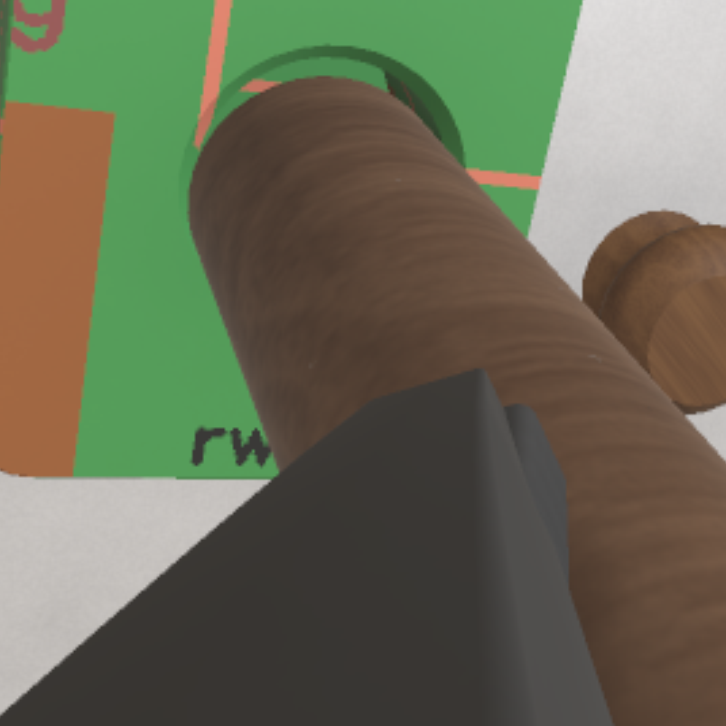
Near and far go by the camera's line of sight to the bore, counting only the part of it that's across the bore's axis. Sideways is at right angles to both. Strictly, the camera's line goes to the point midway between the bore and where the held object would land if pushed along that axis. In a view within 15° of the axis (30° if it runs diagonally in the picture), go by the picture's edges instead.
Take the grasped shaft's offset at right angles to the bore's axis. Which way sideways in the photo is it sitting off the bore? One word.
left
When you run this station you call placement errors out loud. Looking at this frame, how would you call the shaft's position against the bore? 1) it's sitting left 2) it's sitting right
1
